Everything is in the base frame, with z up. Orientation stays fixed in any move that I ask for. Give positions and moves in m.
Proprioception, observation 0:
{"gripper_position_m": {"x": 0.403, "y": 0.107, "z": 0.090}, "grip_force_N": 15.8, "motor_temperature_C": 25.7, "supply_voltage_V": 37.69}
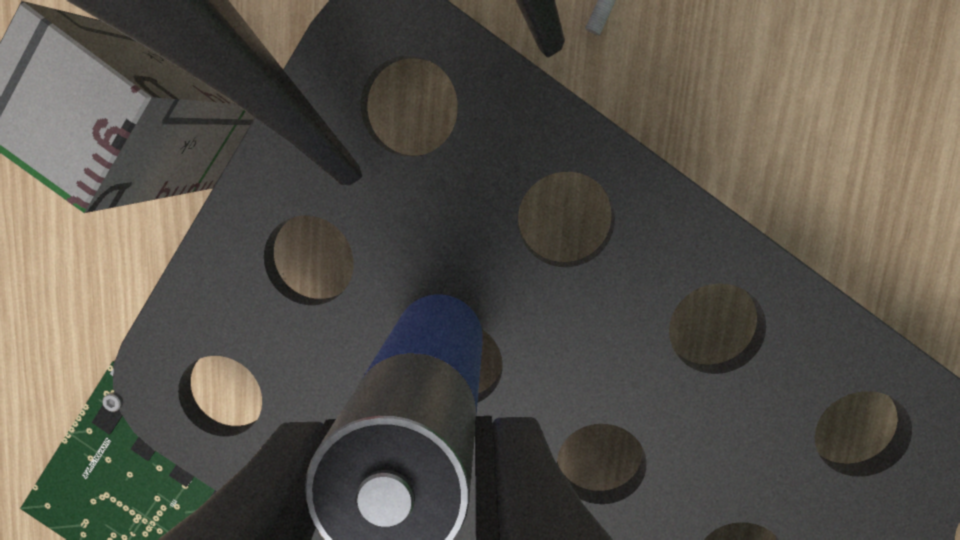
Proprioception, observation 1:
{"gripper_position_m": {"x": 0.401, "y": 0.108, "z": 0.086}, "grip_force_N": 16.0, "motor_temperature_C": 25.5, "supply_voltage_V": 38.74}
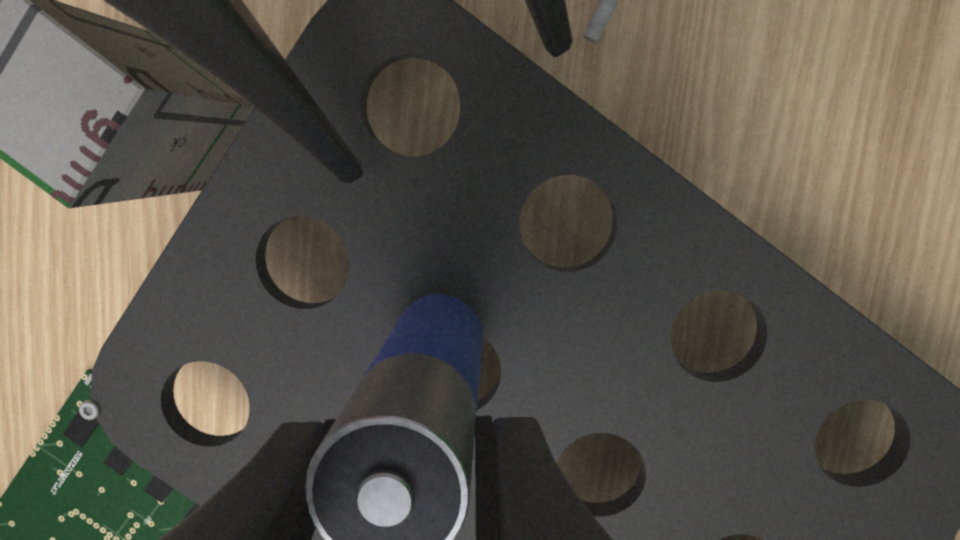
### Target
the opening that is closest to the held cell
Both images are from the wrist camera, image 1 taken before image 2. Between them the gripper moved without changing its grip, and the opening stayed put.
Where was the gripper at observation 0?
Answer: {"x": 0.403, "y": 0.107, "z": 0.090}

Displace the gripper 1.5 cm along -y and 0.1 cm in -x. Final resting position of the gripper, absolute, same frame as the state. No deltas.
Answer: {"x": 0.400, "y": 0.093, "z": 0.086}
